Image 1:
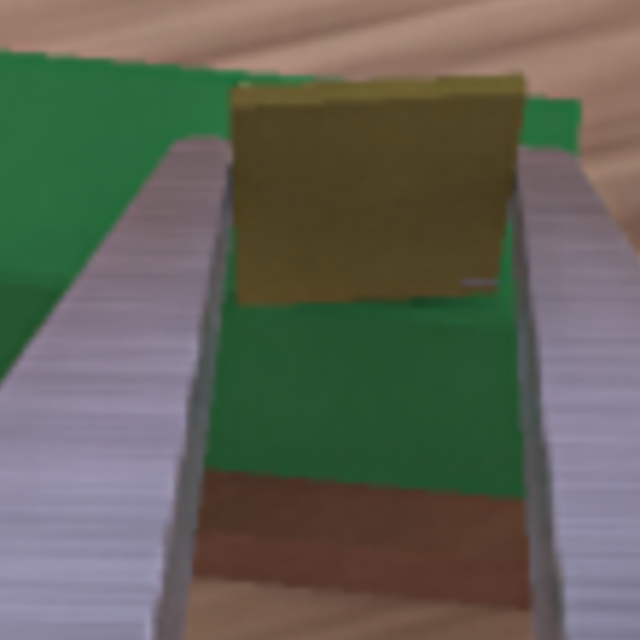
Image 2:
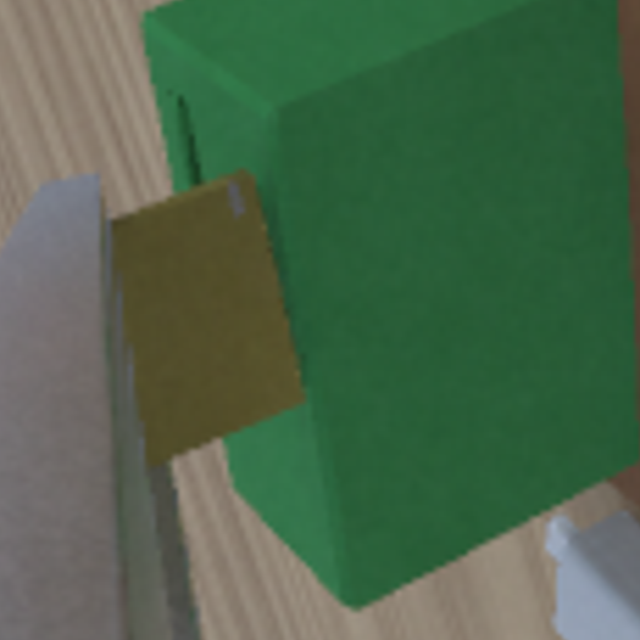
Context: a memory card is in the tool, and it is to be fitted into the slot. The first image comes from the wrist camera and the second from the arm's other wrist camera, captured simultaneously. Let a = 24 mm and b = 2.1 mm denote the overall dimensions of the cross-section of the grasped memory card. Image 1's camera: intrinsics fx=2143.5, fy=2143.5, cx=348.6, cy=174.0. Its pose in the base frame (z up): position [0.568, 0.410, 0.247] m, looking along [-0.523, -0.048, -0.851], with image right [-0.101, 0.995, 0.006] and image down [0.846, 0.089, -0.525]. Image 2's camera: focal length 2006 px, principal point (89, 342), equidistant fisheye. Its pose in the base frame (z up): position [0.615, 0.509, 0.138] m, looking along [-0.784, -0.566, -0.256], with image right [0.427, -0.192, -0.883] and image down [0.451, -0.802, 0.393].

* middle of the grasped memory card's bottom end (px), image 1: (366, 291)
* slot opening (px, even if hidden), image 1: (384, 139)
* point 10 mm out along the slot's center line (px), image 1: (386, 81)
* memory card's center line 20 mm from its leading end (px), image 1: (373, 171)
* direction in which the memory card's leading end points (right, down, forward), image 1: [-0.02, 0.56, 0.83]
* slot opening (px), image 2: (199, 205)
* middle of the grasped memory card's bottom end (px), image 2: (276, 287)
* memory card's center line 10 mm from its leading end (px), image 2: (182, 325)
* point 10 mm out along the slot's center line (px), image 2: (112, 243)
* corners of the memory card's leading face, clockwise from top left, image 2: (245, 167), (254, 173), (307, 401), (297, 394)
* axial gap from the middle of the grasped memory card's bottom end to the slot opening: 1 mm
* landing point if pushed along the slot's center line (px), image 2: (288, 282)
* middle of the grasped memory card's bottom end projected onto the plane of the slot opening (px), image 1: (365, 297)

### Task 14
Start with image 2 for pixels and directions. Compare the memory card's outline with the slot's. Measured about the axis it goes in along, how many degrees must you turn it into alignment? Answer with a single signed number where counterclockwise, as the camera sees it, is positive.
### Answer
-10 degrees

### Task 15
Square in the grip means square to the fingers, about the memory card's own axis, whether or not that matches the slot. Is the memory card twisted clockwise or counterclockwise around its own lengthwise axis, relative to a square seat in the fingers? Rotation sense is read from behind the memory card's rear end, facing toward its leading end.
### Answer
counterclockwise

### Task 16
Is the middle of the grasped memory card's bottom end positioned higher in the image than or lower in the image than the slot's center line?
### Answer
lower

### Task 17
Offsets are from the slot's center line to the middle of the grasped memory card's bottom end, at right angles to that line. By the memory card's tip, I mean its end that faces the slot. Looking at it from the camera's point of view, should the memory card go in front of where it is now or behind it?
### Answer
behind

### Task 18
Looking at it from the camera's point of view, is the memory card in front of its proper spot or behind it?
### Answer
front
